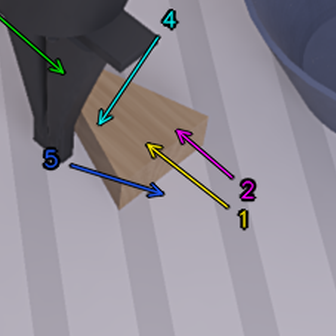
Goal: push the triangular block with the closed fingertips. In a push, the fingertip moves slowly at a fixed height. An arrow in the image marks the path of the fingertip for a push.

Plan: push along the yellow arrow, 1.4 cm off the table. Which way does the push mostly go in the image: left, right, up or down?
left

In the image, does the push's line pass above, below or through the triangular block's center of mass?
Through it

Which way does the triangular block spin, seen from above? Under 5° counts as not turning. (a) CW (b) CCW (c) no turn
c
